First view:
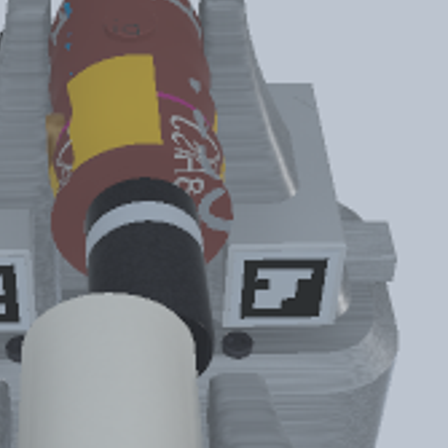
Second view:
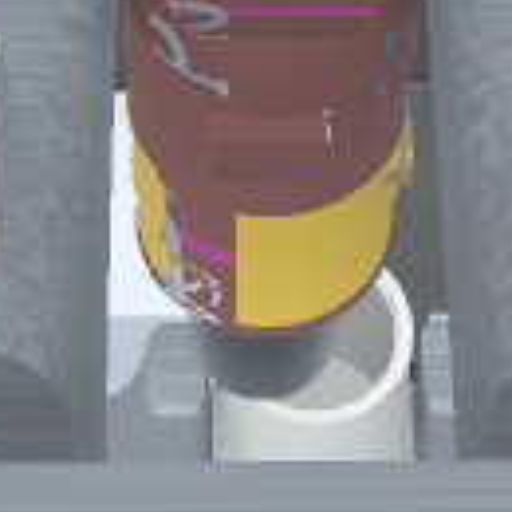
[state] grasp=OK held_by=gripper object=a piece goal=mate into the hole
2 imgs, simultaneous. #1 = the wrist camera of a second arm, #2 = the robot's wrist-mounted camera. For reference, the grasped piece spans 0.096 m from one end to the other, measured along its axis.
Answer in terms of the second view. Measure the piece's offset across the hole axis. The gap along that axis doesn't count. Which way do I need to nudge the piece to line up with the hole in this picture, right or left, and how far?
Right, 5 mm

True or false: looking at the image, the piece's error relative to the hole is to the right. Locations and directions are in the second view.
False

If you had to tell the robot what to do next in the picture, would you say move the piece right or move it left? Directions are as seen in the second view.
I'd say move it right.

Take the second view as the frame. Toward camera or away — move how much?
1 mm away from the camera.

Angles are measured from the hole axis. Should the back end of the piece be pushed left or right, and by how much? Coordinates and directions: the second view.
Left, 2°

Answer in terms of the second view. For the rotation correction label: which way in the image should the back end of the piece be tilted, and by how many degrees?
Left, 2°
